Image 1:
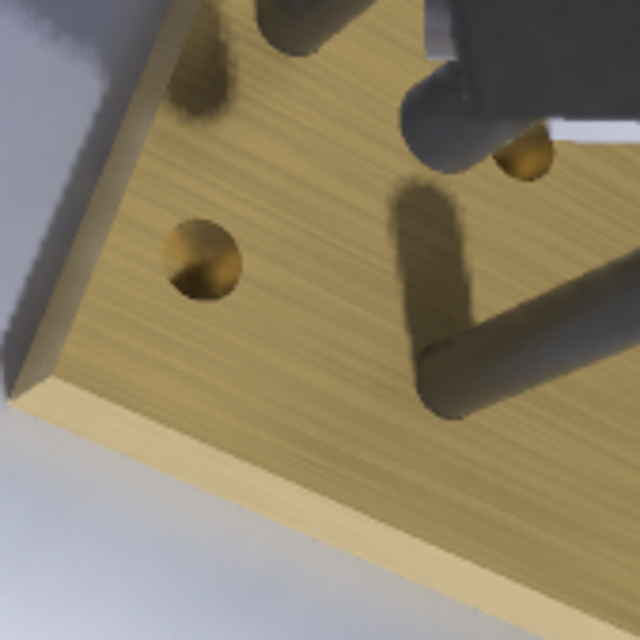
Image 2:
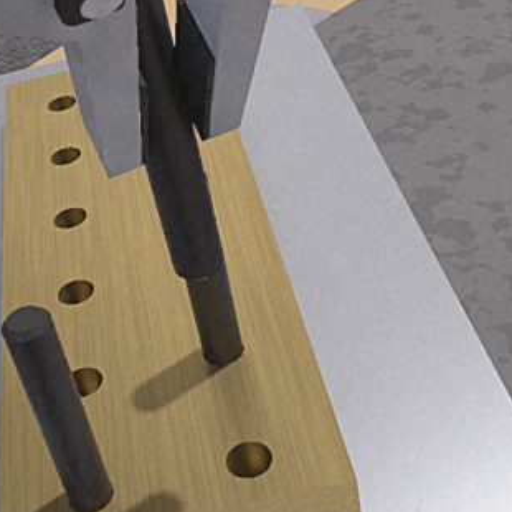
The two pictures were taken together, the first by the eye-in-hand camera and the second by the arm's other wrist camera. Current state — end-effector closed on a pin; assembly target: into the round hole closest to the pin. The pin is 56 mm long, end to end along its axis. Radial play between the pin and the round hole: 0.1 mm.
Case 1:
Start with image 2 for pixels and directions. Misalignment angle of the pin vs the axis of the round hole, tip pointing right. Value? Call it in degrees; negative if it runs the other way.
1
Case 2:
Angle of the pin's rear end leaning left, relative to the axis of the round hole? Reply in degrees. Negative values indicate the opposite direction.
1
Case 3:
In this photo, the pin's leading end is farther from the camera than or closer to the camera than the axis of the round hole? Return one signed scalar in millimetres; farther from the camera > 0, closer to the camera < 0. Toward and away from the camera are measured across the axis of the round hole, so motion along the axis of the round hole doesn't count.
2.8
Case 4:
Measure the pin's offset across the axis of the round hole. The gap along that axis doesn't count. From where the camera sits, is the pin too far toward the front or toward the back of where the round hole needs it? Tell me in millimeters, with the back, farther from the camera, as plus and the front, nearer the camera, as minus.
+2.8 mm
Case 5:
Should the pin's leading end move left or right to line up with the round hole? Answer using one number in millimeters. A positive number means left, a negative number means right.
-0.7
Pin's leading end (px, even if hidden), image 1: (436, 131)
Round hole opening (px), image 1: (202, 260)
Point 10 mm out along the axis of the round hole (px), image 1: (242, 232)
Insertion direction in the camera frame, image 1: [-0.54, 0.26, 0.80]
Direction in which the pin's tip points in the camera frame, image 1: [-0.54, 0.28, 0.79]
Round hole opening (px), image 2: (249, 459)
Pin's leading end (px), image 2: (200, 268)
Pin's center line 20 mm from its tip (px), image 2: (173, 165)
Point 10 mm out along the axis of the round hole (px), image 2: (240, 422)
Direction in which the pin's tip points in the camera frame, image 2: [0.22, 0.76, 0.61]
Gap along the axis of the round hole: 43.4 mm
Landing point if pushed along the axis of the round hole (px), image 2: (242, 449)
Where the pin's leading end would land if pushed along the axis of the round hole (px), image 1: (228, 265)
